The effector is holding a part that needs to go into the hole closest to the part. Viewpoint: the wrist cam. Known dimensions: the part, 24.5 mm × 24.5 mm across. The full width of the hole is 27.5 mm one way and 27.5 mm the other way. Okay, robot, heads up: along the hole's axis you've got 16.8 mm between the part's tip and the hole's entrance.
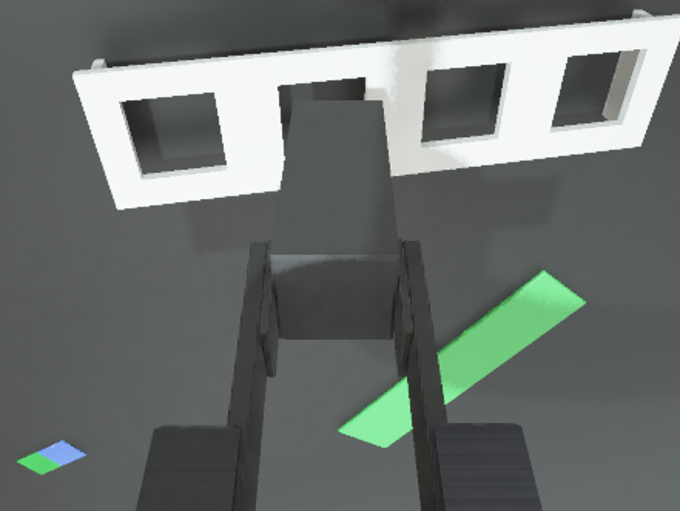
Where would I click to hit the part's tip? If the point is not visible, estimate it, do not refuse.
(338, 137)
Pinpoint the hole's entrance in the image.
(324, 121)
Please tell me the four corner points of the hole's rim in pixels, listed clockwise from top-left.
(277, 85), (367, 76), (366, 154), (284, 163)
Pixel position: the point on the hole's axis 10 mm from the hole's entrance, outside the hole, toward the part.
(329, 137)
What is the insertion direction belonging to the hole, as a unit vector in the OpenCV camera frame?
[-0.17, -0.62, 0.77]
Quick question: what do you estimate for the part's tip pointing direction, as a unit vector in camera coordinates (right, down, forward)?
[0.02, -0.63, 0.77]
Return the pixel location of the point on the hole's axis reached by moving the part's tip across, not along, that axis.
(333, 149)
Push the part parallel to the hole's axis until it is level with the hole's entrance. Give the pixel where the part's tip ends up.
(328, 111)
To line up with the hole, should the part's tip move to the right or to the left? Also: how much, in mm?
left, 2.3 mm
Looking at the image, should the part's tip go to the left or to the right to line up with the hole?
left
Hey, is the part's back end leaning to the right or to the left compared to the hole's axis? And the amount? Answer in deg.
left, 10 degrees
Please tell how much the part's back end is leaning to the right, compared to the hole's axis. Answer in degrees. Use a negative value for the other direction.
-10
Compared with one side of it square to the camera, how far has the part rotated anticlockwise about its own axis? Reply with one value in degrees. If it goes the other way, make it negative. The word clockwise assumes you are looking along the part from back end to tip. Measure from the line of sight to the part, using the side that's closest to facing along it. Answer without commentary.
1
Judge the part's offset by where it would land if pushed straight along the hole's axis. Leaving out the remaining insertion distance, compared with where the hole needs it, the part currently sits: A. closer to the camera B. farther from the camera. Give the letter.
A
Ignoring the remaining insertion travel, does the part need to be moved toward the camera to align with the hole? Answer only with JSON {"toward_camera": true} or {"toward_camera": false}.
{"toward_camera": false}
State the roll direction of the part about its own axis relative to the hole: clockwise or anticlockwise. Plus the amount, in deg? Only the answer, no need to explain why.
clockwise, 1 degree
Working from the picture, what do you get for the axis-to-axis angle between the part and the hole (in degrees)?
11 degrees
